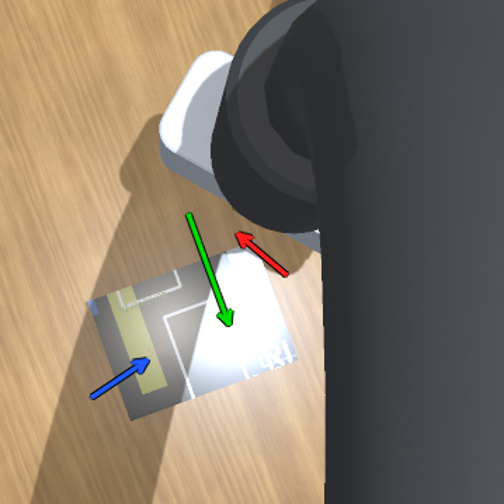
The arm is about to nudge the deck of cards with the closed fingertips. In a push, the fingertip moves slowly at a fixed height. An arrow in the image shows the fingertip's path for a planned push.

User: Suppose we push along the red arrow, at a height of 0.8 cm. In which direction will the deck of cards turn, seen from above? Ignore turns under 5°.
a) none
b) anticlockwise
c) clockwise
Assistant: b
